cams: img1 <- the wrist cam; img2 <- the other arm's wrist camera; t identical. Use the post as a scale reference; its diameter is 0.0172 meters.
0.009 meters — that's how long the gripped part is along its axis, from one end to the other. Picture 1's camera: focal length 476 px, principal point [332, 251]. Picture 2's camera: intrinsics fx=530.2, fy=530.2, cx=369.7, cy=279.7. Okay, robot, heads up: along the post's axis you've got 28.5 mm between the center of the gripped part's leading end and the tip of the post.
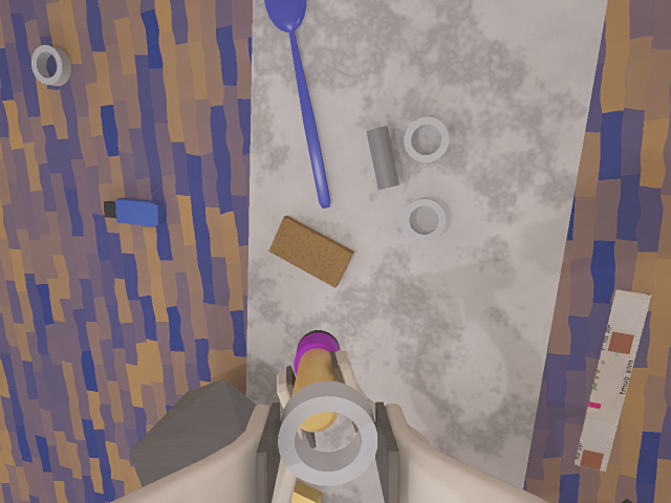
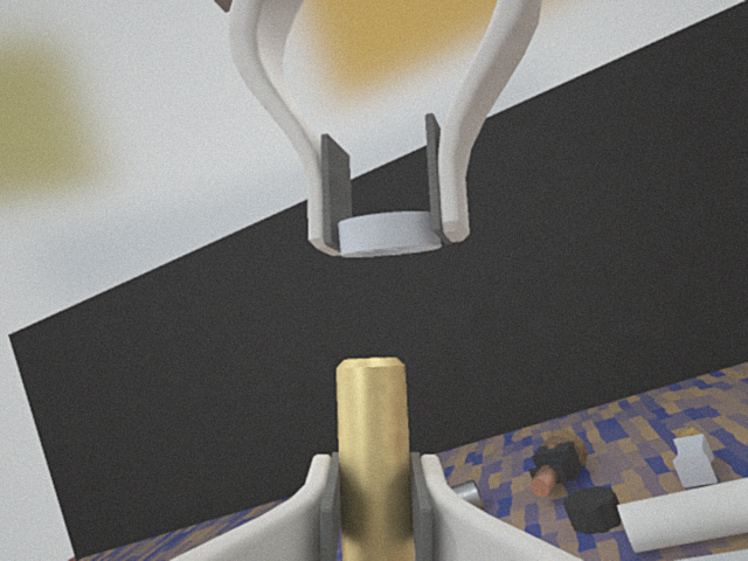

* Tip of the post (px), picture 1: [314, 410]
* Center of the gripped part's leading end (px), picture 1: [327, 423]
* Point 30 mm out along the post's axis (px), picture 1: [311, 450]
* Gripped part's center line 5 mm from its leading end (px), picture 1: [327, 433]
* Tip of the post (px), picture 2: [370, 359]
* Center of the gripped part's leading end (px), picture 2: [390, 252]
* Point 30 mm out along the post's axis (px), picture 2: [365, 243]
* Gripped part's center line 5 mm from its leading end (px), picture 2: [389, 233]
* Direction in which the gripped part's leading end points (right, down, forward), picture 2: [0.09, 1.00, -0.01]
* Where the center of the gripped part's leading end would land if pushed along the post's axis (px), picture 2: [396, 358]
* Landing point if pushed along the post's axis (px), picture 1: [327, 390]
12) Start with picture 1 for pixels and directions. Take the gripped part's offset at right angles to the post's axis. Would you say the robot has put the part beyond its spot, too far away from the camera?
No
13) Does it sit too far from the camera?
No.
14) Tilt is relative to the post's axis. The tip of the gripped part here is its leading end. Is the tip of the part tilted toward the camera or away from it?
toward
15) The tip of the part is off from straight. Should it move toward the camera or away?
away
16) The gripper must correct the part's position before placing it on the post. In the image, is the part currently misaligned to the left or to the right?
To the right
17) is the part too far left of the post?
no
